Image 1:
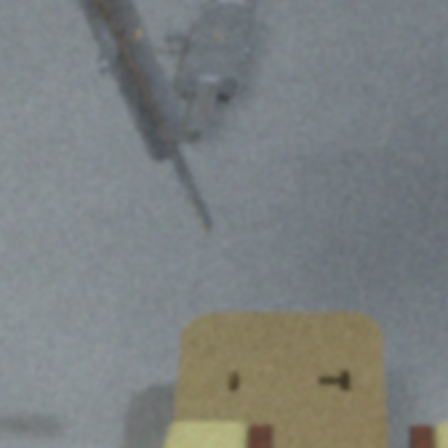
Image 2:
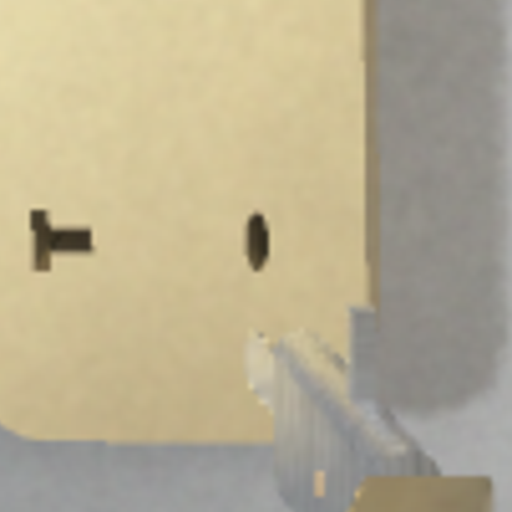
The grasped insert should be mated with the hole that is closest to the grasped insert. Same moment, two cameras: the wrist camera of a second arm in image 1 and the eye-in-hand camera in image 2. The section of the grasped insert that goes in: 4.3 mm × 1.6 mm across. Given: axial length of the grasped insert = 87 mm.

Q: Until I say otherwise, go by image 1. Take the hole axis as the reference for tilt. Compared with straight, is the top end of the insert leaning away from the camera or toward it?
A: Away
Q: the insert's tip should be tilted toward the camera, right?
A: no
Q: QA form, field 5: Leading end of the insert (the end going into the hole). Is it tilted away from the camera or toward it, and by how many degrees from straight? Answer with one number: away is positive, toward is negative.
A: -2°
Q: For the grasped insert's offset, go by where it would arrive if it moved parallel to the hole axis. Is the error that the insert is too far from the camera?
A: Yes
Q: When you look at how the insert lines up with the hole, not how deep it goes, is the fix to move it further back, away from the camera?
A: No
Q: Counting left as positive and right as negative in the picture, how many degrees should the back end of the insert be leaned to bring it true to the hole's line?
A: -17°
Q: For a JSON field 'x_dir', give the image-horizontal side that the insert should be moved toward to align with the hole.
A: right
